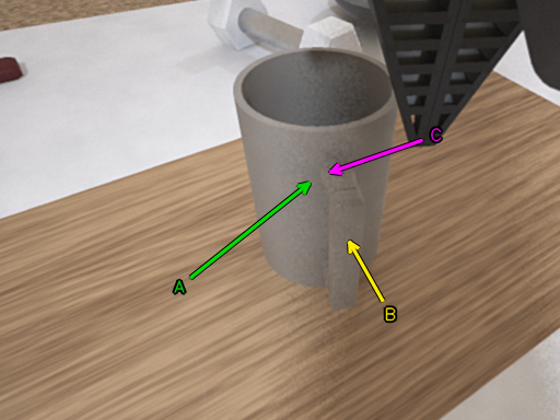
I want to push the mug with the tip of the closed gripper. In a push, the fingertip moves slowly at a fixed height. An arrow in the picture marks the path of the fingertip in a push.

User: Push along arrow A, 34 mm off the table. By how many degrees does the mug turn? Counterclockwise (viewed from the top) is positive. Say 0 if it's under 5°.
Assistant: -41
